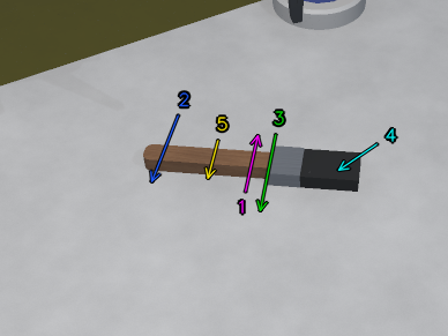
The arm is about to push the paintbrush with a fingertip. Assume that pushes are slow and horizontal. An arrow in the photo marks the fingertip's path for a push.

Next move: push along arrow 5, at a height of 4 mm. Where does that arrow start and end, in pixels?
From [218, 140] to [208, 177]

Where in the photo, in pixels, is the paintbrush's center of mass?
[264, 165]

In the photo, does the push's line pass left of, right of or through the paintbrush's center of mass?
Left of it

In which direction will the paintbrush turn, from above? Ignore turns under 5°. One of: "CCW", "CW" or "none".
CCW
